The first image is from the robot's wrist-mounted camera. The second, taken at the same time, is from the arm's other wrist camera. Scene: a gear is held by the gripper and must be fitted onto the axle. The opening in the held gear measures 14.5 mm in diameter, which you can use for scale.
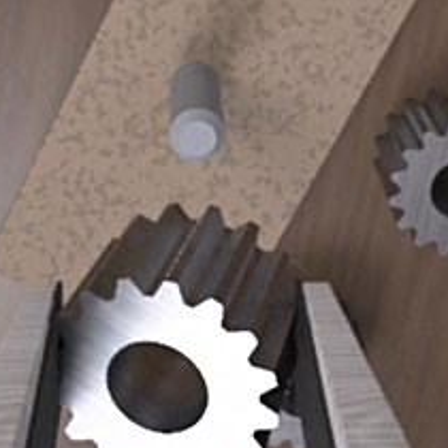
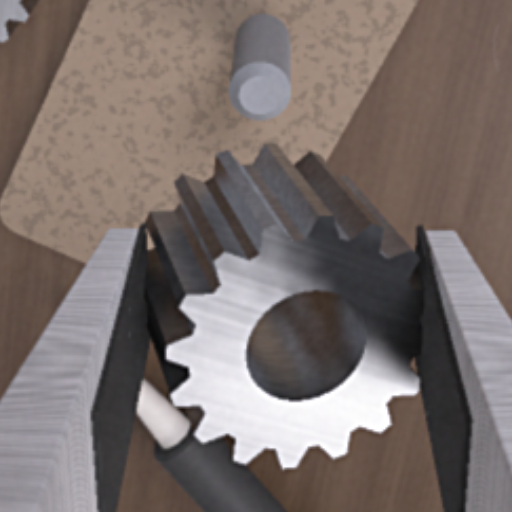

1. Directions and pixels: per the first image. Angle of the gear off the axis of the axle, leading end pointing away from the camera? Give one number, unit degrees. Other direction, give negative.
-1

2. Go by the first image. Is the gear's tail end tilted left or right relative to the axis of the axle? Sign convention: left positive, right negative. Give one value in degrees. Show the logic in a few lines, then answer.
Leading end at [201, 301]
20 mm back along its center line: [161, 379]
If it were straight, that would be at [204, 379]
The difference has a component of 43.3 px left
At about 7.49 px/mm, that's 43.3 / 7.49 = 5.8 mm
Its tail end leans asin(5.8 / 20) = 17° that way, so its leading end points right
Answer: +17
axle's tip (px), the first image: [197, 138]
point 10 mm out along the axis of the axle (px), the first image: [198, 158]
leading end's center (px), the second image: [255, 259]
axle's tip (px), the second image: [259, 95]
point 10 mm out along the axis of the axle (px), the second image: [258, 116]
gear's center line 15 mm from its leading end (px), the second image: [289, 316]
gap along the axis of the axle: 61.9 mm
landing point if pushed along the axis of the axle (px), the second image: [263, 91]
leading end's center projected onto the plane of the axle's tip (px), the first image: [194, 142]

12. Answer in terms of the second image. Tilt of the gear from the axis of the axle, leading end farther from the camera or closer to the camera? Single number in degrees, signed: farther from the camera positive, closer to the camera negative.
+2

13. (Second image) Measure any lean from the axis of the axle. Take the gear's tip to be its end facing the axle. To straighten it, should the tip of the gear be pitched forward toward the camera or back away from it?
The tip should be pitched forward toward the camera.
